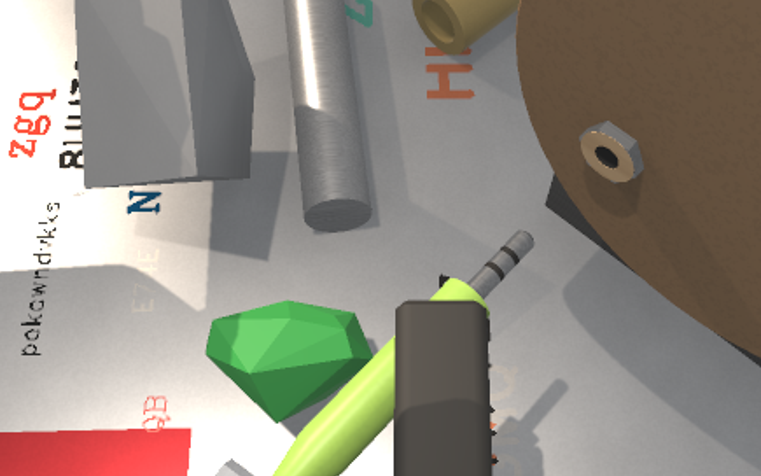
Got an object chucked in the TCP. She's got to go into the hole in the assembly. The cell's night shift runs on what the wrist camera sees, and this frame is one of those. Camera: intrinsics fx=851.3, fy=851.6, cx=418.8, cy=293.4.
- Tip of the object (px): (527, 236)
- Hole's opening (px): (606, 157)
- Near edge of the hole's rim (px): (612, 151)
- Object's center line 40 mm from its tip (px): (348, 424)
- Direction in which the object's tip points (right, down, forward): [0.67, -0.68, 0.31]
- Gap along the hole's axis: 11.9 mm
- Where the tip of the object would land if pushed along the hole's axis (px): (574, 187)
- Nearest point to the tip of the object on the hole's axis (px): (556, 210)
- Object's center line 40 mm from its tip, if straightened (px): (348, 424)
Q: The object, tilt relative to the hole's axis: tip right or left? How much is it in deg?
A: 0°
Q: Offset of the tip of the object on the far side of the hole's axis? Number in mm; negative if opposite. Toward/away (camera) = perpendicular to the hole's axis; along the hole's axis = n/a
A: +12.5
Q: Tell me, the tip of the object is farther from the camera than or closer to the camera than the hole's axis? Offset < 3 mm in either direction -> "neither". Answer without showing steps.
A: Farther
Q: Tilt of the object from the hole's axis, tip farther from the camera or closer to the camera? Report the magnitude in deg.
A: 0°
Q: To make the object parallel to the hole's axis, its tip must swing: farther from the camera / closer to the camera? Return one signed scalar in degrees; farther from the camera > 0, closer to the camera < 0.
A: 0
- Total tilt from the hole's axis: 0°
